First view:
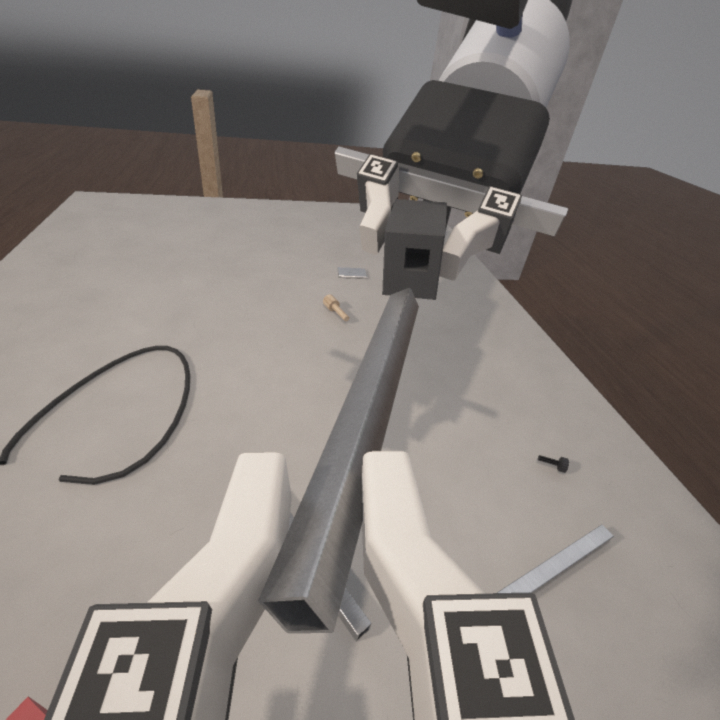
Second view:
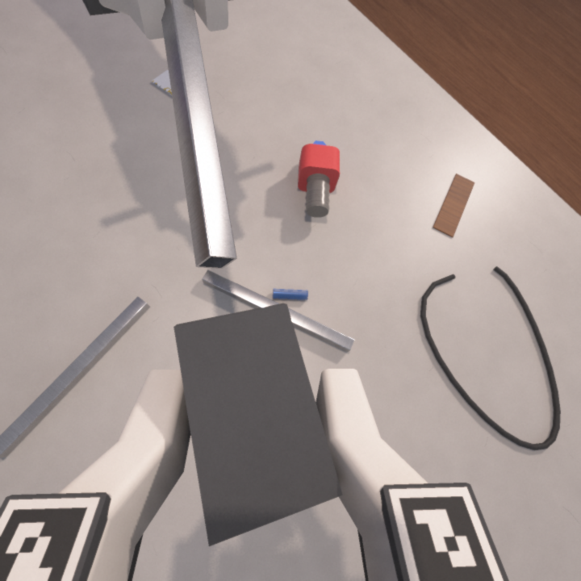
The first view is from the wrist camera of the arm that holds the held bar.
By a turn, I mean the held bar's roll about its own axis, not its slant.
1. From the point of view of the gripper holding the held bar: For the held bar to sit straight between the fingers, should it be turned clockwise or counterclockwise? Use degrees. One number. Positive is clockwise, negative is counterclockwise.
28

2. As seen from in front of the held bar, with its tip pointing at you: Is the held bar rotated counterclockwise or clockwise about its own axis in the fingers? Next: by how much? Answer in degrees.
clockwise, 28°

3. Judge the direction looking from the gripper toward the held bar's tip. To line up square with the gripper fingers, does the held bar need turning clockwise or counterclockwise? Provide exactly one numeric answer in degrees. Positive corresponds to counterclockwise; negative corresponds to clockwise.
-28
